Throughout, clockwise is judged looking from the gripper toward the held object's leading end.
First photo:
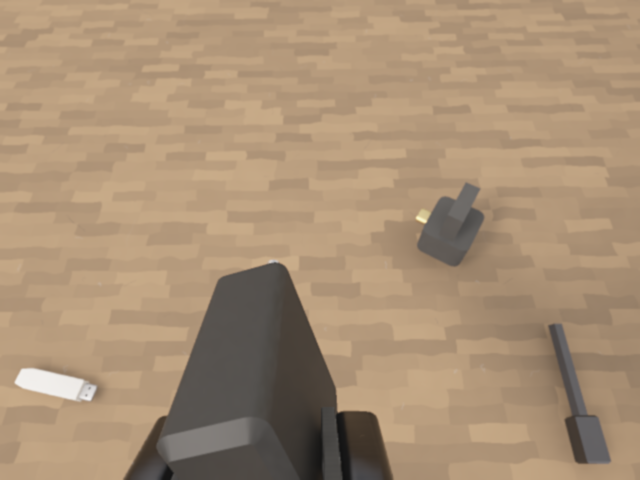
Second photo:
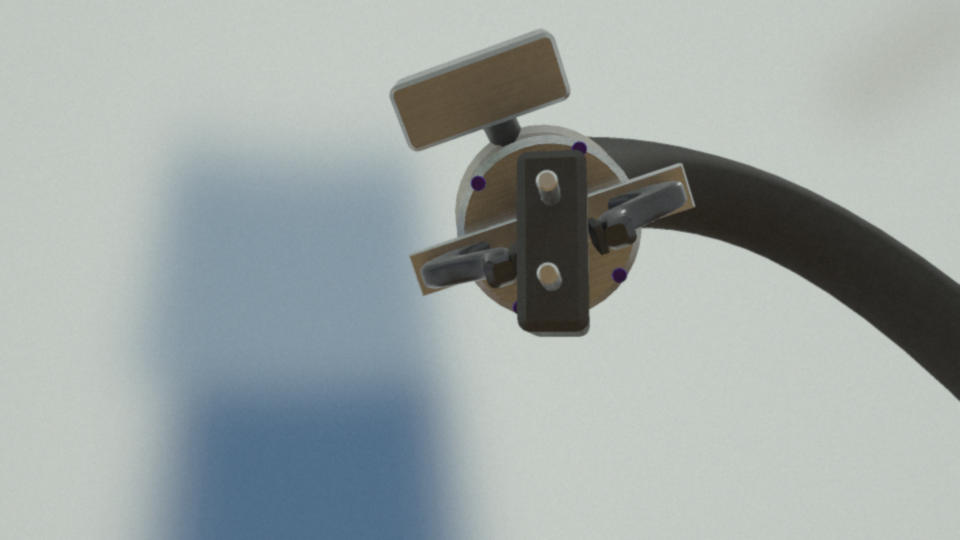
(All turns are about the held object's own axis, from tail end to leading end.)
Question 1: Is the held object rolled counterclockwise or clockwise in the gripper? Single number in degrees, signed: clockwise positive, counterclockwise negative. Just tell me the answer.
-17
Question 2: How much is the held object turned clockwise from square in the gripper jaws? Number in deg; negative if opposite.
-17
